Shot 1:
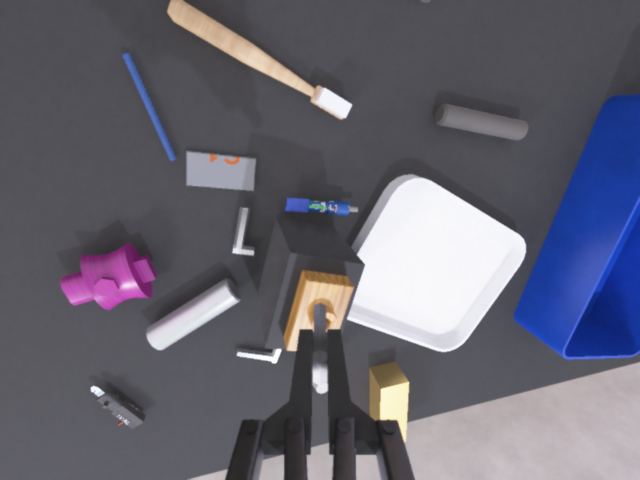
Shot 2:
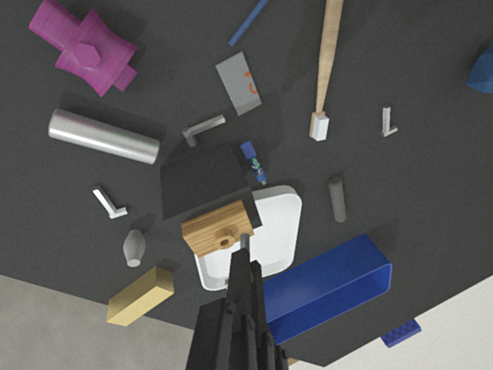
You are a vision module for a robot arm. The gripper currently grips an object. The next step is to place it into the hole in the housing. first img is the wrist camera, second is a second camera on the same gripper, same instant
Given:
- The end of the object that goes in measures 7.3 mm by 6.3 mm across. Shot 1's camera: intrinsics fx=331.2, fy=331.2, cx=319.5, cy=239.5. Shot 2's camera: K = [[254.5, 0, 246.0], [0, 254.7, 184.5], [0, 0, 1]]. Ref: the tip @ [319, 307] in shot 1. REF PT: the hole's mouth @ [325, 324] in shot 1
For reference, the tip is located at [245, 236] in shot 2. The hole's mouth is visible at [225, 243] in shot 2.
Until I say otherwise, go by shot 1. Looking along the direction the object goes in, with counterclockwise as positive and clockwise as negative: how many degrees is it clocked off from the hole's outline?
17.2°
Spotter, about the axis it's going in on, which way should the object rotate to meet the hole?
Clockwise
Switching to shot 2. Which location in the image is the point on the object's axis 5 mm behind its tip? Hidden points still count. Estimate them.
[245, 241]
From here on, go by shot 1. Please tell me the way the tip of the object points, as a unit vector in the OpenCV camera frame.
[0.00, -0.54, 0.84]
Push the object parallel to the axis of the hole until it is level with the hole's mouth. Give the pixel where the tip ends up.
[316, 298]
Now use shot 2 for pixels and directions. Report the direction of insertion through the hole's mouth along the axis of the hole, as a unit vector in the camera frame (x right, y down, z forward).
[-0.29, -0.60, 0.75]
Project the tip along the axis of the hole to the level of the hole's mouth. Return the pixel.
[241, 227]
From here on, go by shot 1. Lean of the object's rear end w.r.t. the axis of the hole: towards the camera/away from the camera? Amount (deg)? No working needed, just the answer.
6.2° away
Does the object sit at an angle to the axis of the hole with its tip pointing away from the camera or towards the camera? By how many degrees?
6.2° towards
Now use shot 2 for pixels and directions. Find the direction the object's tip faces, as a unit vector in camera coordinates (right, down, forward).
[0.00, -0.54, 0.84]
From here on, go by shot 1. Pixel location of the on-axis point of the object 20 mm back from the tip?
[319, 337]
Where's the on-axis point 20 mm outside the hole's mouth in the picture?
[335, 347]
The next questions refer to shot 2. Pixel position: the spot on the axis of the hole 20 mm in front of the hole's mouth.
[232, 266]
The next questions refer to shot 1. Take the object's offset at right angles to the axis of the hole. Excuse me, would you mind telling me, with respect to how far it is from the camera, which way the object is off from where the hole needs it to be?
Too near the camera
